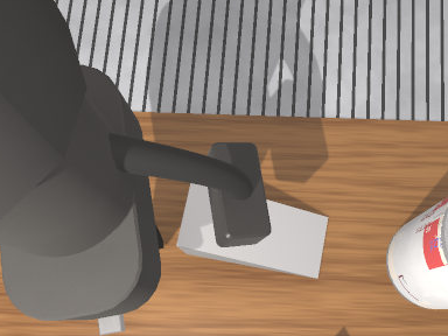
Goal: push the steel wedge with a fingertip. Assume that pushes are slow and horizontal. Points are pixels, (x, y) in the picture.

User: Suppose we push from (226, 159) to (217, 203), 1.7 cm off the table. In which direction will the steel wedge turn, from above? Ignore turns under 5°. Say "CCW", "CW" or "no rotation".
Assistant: CCW
